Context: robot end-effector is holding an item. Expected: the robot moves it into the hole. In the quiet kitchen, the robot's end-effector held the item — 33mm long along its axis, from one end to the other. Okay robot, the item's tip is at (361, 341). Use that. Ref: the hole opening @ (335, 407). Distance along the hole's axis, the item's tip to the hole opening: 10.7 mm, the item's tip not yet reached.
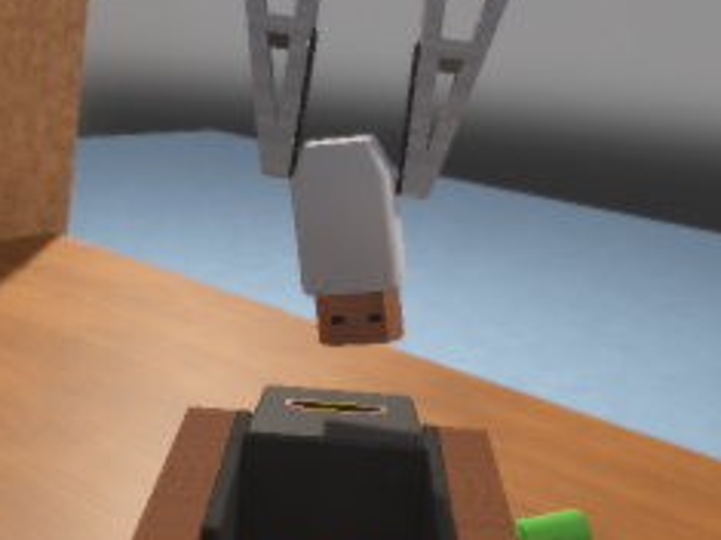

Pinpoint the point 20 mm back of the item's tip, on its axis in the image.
(347, 220)
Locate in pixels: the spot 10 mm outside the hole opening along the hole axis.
(339, 343)
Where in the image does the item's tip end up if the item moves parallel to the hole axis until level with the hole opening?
(357, 409)
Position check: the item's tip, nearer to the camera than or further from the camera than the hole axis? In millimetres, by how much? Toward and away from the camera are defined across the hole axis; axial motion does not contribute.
Hard to tell from this view: probably between 8.0 mm nearer and 3.0 mm further. A closer look or another angle would help.
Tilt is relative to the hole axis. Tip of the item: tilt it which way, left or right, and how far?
10° to the left
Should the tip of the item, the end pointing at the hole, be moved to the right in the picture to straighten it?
No
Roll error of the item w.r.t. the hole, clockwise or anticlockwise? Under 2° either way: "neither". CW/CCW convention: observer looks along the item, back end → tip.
Clockwise
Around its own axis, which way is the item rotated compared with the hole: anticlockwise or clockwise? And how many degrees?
10° clockwise
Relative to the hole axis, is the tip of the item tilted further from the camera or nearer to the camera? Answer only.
Further
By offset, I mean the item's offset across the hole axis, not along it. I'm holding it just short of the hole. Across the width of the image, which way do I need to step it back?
To the left.
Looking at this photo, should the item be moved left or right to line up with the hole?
It should be moved left.
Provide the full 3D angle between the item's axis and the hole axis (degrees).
14
